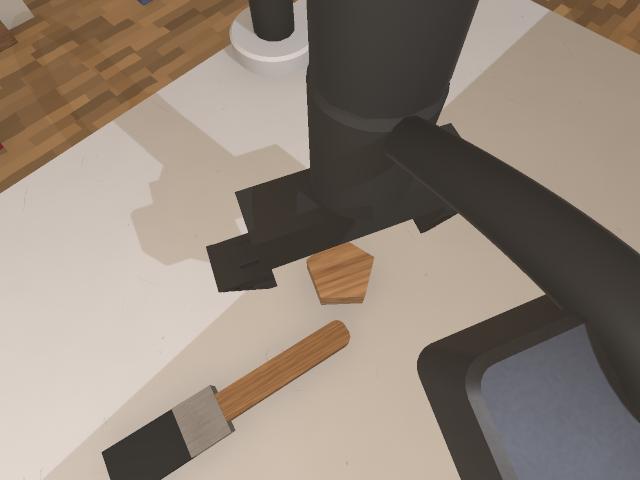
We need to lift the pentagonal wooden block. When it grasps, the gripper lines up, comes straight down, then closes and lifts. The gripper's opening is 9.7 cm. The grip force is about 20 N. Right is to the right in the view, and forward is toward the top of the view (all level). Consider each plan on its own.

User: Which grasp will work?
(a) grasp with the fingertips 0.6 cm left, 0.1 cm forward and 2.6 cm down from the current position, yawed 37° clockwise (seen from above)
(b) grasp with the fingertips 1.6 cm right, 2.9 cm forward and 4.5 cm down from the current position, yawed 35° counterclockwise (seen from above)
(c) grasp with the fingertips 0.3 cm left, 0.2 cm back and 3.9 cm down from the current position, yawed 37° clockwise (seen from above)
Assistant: (c)

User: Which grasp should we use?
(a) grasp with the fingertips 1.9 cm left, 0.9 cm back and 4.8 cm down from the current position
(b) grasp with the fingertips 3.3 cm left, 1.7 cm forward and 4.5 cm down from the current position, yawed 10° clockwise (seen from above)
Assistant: (a)

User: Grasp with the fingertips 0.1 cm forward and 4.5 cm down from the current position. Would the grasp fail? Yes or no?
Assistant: No

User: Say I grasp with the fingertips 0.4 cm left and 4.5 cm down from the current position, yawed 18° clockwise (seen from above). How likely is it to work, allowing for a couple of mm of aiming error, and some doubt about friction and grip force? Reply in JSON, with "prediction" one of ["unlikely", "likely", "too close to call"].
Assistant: {"prediction": "likely"}

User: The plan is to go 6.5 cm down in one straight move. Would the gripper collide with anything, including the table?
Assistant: Yes.

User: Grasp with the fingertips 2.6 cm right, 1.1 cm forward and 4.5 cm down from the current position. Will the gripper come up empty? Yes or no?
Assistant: Yes

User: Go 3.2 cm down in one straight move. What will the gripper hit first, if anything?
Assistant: Nothing

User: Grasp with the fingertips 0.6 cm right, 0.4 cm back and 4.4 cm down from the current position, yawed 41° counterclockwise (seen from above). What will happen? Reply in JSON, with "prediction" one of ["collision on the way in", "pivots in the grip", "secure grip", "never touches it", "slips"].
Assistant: {"prediction": "collision on the way in"}

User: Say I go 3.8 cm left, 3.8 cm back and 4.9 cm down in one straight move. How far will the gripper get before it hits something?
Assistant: About 4.9 cm

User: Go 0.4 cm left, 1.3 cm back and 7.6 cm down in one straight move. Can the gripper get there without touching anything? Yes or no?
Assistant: No
